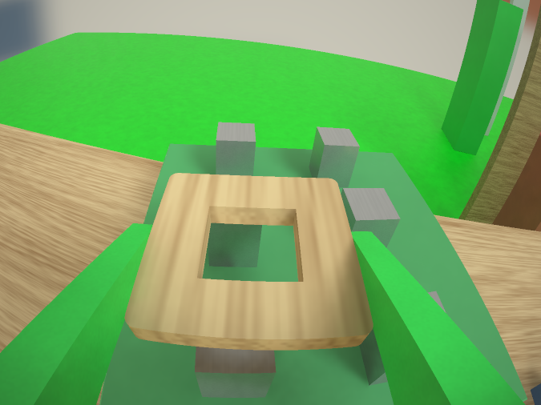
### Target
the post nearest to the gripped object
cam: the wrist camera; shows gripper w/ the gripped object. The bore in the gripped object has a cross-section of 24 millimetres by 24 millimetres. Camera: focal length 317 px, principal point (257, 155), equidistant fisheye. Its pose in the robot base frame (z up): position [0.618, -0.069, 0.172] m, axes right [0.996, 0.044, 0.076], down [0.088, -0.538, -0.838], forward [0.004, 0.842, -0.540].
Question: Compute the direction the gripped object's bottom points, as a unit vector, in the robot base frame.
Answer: [0.04, 0.03, -1.00]
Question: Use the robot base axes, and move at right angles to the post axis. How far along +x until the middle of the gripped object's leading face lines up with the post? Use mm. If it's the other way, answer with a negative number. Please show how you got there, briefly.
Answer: Move right ≈ -2.5 mm, along [1.00, 0.01, 0.00]
Move farther from the camera ≈ -15.7 mm, along [-0.01, 1.00, 0.00]
x: -2.5 × 1.0 + -15.7 × -0.01 = -2.3 mm
Answer: -2.3
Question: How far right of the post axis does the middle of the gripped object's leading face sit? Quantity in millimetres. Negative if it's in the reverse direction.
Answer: 2.5
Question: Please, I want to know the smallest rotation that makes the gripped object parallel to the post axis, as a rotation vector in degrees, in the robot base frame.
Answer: [-2, 2, 0]
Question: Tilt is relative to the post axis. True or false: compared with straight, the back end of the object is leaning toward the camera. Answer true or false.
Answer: true
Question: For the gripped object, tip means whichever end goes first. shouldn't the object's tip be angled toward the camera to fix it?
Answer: yes
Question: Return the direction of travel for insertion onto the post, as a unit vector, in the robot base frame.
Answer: [0.00, 0.00, -1.00]
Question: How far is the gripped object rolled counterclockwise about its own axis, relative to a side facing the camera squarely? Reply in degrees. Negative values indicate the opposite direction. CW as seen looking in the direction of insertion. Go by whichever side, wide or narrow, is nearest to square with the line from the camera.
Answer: 0
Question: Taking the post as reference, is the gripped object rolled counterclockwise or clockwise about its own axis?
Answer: clockwise
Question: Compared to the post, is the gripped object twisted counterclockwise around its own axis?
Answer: no
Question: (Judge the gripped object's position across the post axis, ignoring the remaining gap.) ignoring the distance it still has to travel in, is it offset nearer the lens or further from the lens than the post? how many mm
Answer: further from the lens, 15.7 mm
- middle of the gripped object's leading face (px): (251, 257)
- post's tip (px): (234, 338)
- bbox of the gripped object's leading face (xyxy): [131, 189, 365, 345]
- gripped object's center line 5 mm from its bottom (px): (251, 245)
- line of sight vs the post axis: 24 deg
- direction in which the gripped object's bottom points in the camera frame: [-0.03, 0.82, 0.57]
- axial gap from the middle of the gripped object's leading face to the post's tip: 18.7 mm
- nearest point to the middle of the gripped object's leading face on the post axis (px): (236, 307)
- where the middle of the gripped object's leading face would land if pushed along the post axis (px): (247, 294)
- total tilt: 3 deg
